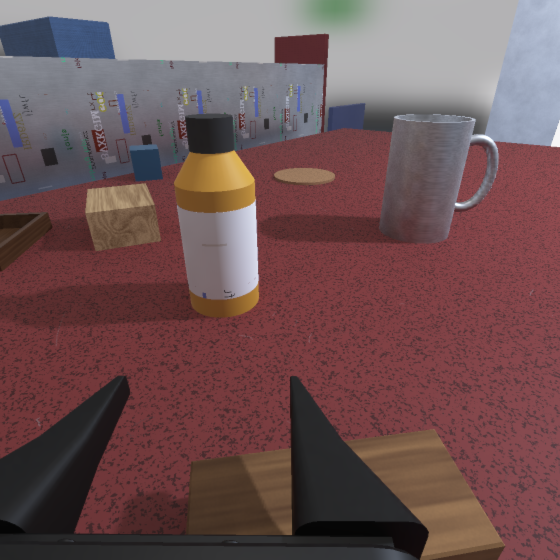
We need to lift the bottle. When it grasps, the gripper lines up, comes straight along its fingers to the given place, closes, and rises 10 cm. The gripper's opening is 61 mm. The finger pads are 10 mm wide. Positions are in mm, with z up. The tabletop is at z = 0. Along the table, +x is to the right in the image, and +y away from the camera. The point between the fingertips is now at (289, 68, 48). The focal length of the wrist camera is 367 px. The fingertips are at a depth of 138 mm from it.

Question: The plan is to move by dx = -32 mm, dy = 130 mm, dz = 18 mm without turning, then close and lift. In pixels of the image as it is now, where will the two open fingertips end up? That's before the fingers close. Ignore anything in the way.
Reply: (145, 218) and (237, 218)

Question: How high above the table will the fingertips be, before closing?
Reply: 66 mm

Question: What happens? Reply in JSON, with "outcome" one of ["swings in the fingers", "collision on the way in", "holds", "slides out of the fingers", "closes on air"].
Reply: {"outcome": "collision on the way in"}
